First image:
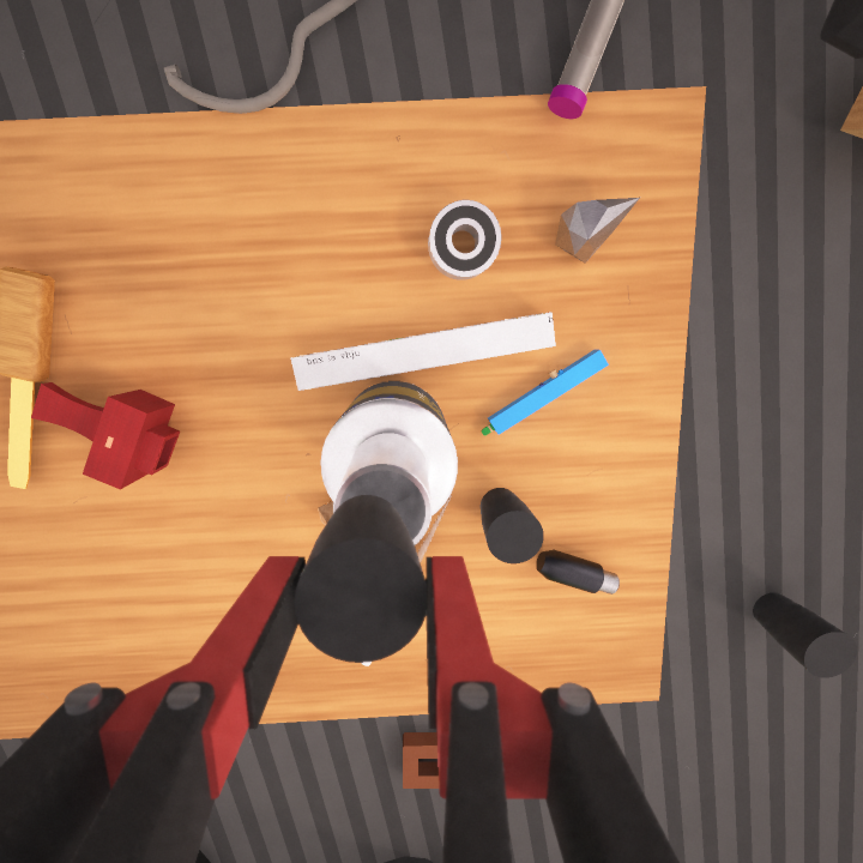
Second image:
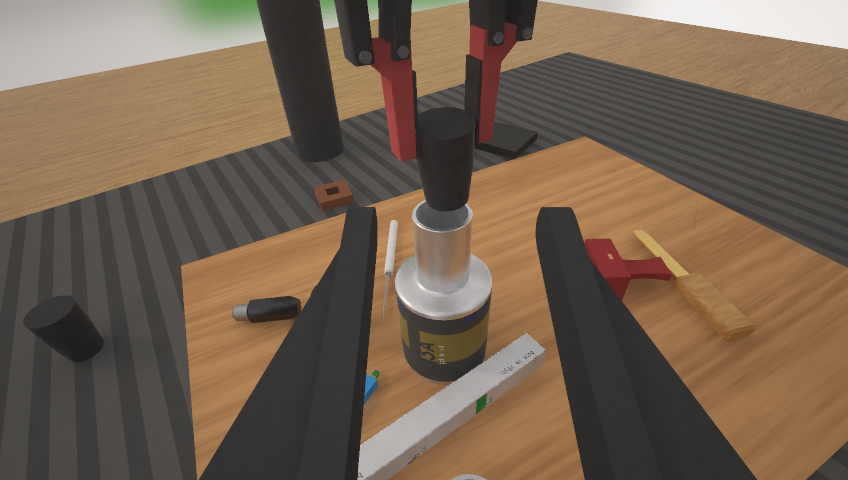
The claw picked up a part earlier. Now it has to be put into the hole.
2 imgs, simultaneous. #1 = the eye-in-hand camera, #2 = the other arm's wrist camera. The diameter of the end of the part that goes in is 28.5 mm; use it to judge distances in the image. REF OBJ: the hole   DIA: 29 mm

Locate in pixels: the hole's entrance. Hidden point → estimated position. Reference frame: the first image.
(382, 511)

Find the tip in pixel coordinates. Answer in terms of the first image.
(366, 530)

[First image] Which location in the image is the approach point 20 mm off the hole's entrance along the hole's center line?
(378, 538)

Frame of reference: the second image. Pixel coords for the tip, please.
(447, 197)

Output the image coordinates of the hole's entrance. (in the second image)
(442, 212)

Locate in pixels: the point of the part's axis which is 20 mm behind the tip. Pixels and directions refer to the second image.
(445, 166)

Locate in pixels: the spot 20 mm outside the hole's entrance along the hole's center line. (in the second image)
(441, 181)

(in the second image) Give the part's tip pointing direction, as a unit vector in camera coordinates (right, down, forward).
[0.08, 0.70, 0.71]

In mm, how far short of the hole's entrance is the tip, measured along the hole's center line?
6.6 mm

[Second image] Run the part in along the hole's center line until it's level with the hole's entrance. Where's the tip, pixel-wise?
(447, 207)

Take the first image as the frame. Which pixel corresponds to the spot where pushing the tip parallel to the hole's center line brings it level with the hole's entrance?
(368, 522)

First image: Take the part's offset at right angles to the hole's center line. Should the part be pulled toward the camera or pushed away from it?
pulled

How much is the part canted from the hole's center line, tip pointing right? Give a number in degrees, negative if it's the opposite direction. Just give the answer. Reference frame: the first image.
-3

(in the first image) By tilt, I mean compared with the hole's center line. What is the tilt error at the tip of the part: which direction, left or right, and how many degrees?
Left, 3°

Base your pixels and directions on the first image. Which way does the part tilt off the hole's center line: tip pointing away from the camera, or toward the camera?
away

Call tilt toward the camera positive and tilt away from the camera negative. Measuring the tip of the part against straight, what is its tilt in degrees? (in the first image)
-5°

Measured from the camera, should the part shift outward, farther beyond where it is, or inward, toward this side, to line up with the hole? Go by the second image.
Inward

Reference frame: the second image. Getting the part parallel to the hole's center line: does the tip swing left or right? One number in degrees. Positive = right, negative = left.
-2
